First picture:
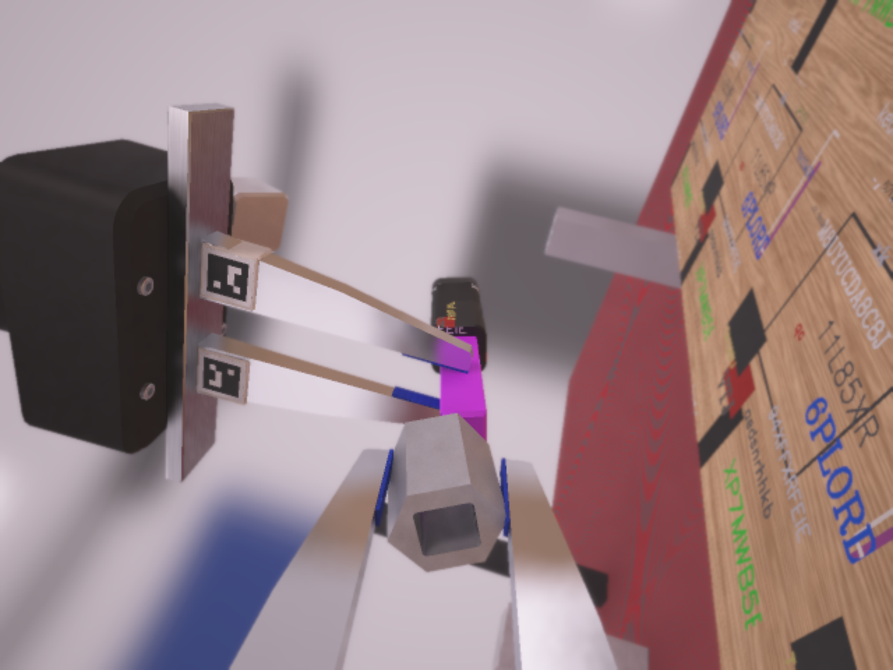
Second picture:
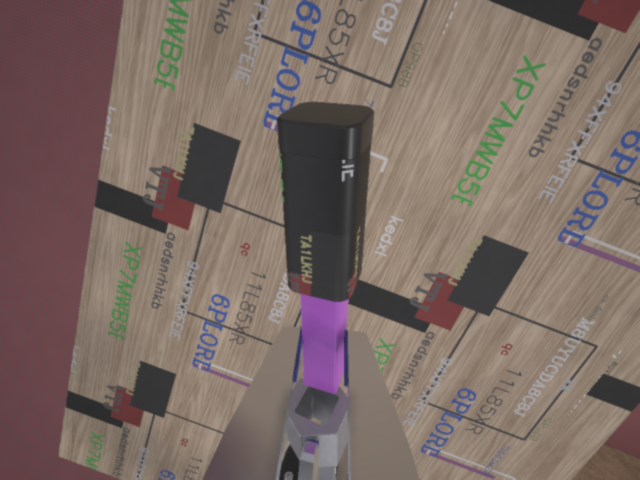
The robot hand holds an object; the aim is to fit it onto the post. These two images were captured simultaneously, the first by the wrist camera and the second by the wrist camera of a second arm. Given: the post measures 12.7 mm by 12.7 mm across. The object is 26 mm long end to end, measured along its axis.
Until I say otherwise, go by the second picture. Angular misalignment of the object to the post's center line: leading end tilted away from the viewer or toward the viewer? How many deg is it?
4 degrees toward
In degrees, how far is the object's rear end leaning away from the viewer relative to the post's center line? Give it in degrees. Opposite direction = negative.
4
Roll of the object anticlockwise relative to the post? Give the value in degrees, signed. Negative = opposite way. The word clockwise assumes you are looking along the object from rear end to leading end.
7
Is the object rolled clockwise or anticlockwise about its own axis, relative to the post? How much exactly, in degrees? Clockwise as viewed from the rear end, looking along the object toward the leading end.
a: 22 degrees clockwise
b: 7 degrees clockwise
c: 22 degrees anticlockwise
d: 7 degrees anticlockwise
d
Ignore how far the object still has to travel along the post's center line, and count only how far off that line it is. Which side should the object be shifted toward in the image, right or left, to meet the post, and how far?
Right, 2.8 mm
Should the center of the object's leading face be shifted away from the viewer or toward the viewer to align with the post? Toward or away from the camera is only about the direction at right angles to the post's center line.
Away
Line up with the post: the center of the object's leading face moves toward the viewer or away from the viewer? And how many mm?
6.3 mm away
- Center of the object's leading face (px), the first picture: (438, 453)
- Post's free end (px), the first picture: (464, 433)
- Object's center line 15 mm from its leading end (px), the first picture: (443, 493)
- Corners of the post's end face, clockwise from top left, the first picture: (444, 417), (483, 416), (483, 448), (445, 449)
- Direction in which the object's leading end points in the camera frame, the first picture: [-0.09, -0.43, 0.90]
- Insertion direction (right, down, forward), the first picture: [-0.01, -0.43, 0.90]
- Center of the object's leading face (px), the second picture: (317, 404)
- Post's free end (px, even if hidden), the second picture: (324, 377)
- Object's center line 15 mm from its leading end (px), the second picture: (318, 424)
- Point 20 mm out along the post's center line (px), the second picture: (324, 408)
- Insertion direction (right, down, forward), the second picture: [0.00, -0.84, -0.54]
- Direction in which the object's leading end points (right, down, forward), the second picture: [-0.03, -0.80, -0.60]
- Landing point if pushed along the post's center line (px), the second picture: (317, 392)
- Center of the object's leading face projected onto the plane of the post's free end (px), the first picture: (438, 435)
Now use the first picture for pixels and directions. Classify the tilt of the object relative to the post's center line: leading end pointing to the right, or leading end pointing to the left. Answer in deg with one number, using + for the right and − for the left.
-4
